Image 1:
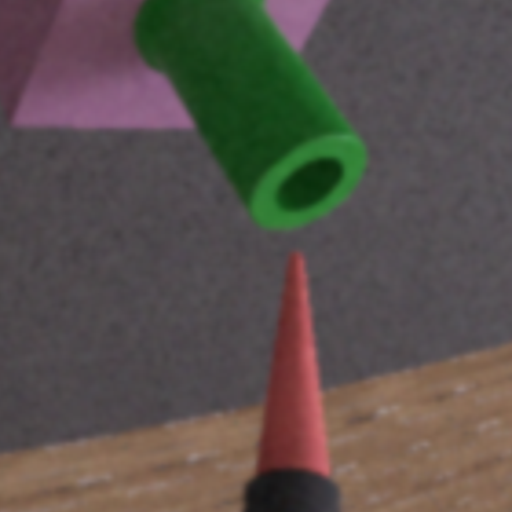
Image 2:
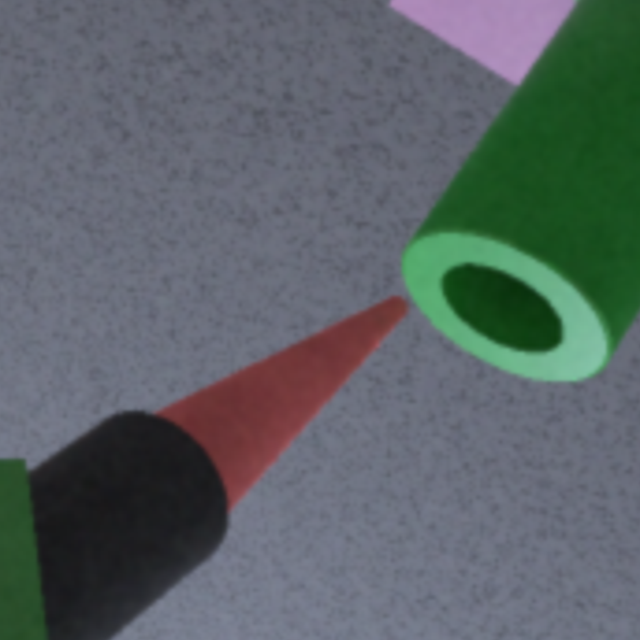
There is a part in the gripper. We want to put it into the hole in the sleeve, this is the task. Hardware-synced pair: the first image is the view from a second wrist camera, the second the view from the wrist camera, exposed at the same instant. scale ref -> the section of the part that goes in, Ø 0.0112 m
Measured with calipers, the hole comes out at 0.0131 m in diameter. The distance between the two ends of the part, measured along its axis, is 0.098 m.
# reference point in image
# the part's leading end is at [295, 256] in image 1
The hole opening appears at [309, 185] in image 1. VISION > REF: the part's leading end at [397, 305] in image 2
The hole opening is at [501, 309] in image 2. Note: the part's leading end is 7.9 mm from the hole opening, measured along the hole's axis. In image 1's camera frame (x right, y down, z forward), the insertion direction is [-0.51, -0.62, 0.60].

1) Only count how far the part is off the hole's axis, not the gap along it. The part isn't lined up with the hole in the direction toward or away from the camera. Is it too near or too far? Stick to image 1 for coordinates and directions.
Too far
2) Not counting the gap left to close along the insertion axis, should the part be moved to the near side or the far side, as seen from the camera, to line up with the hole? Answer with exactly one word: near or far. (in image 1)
near
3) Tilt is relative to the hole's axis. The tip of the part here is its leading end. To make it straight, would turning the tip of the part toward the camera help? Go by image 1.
Yes
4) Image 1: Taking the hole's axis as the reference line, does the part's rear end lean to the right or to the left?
Left
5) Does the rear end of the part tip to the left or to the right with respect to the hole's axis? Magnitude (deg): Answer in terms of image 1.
26° left
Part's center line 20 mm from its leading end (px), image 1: [293, 360]
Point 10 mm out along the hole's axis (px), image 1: [339, 228]
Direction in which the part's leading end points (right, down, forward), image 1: [-0.03, -0.66, 0.75]
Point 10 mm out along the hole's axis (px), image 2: [452, 383]
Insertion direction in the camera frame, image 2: [0.59, -0.73, 0.34]
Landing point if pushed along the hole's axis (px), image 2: [438, 247]
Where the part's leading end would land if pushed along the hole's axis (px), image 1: [273, 221]
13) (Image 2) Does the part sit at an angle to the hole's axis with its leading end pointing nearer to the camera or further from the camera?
Further
